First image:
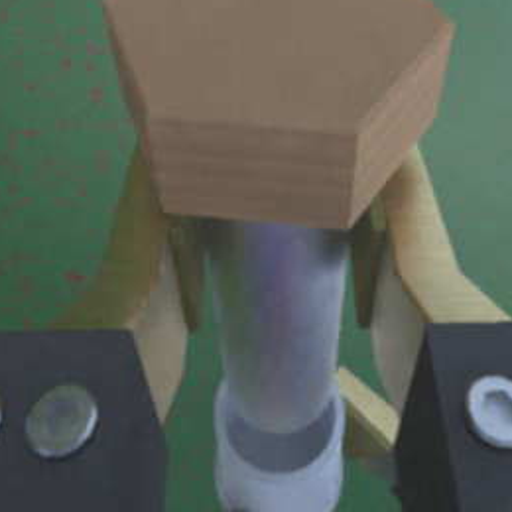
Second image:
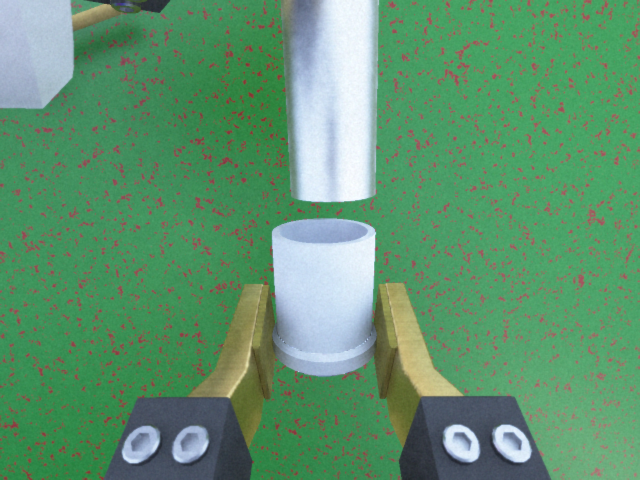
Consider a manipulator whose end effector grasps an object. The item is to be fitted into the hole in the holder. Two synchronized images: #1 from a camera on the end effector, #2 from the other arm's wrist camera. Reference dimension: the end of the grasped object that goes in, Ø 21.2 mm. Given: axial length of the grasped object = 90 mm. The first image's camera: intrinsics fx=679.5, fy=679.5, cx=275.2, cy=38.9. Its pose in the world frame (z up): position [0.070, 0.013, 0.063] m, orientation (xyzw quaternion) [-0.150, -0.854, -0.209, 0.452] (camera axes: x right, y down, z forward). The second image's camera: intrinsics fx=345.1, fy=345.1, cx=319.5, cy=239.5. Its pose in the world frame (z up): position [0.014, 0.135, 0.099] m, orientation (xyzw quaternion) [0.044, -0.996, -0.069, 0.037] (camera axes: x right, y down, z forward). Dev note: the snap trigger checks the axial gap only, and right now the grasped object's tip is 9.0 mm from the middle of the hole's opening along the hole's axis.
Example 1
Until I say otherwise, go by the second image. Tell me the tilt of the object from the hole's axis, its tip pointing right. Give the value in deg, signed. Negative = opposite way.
1
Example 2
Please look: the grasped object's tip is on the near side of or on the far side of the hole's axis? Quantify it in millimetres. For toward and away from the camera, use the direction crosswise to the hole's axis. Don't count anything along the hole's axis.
Far side, 1.8 mm
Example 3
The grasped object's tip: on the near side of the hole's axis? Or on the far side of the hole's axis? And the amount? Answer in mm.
Far side, 1.8 mm
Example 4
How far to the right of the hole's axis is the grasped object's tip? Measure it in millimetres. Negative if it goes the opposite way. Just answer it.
2.4
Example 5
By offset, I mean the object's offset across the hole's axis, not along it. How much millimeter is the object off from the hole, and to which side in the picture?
2.4 mm to the right
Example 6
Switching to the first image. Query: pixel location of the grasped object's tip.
(279, 374)
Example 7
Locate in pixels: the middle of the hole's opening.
(279, 410)
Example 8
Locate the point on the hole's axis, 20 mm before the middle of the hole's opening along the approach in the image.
(279, 364)
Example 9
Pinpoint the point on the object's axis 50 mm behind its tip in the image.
(277, 225)
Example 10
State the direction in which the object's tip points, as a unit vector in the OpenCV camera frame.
[0.01, 0.76, 0.65]
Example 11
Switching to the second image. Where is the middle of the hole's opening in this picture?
(323, 230)
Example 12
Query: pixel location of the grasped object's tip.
(332, 194)
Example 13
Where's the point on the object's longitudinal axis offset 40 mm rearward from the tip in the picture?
(329, 12)
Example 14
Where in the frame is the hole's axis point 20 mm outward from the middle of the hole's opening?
(322, 149)
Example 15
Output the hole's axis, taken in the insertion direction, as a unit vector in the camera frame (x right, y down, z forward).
[0.01, 0.96, 0.29]
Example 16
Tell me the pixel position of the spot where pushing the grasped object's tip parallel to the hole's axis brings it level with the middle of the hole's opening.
(332, 228)
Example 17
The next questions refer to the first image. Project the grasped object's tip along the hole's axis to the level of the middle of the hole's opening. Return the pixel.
(279, 394)
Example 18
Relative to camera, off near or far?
Far
